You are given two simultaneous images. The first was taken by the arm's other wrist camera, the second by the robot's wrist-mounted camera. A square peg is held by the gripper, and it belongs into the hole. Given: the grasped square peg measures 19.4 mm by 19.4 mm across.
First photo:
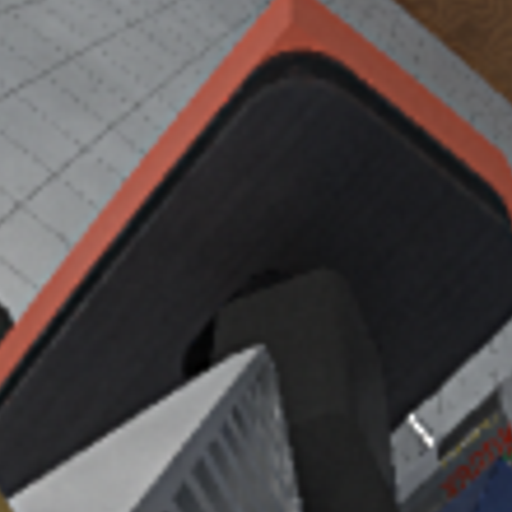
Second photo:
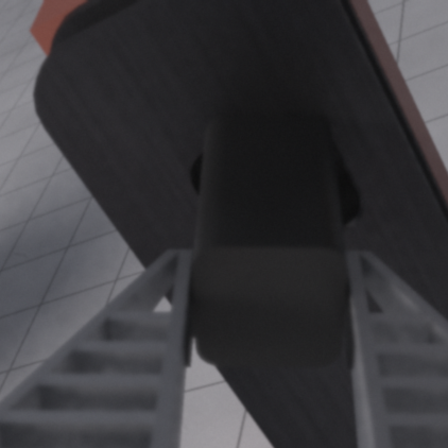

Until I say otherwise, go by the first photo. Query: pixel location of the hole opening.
[279, 359]

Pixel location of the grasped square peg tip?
[299, 342]

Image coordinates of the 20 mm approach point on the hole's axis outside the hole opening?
[278, 439]

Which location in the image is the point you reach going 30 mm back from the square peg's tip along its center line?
[301, 468]

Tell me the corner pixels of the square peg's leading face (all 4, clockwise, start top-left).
[208, 310], [337, 261], [387, 373], [264, 416]

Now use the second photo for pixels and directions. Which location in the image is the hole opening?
[278, 191]

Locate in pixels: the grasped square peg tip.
[268, 171]

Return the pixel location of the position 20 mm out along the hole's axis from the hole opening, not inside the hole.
[279, 264]

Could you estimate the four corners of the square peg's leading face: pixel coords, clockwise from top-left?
[204, 114], [333, 115], [327, 223], [207, 222]

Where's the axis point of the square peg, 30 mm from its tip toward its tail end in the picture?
[269, 284]

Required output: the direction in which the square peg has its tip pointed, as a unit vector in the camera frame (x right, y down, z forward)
[0.01, -0.59, 0.80]

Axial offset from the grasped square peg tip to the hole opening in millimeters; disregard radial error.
0.1 mm

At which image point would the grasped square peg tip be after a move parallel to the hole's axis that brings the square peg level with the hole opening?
[268, 170]

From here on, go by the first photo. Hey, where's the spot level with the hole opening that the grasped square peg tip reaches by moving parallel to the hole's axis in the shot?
[299, 341]

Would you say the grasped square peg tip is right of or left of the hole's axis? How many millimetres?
right, 2.8 mm

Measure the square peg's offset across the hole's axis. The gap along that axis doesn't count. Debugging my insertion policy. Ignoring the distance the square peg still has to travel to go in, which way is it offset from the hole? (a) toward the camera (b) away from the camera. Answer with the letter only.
a

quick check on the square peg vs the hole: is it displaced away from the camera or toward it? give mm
toward the camera, 2.9 mm

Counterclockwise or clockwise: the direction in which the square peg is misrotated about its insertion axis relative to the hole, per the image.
clockwise

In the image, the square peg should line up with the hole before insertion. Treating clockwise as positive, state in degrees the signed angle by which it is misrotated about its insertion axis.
+28°

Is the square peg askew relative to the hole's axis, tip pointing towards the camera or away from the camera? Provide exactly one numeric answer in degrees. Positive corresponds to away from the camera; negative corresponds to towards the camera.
0

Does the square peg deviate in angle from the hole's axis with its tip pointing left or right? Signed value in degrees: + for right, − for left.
0
